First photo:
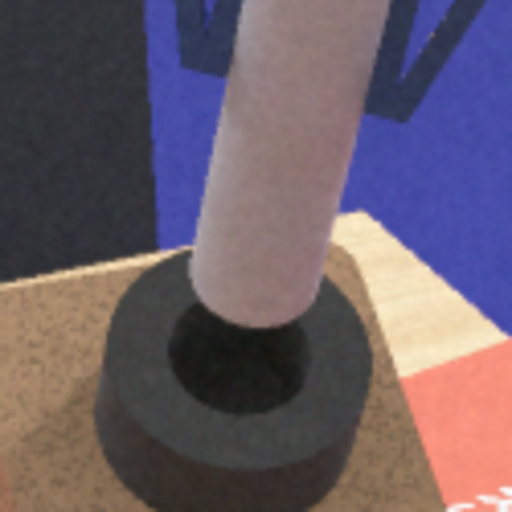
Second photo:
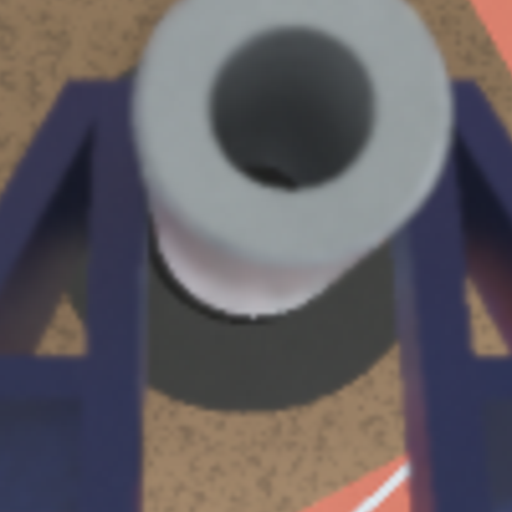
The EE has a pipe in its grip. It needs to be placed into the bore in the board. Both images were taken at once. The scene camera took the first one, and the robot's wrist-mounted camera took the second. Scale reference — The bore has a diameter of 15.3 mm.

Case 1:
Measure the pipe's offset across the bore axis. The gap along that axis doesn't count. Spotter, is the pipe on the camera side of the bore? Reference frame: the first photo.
No
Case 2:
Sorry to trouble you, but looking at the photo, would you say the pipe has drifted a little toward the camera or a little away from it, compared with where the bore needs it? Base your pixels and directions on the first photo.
away
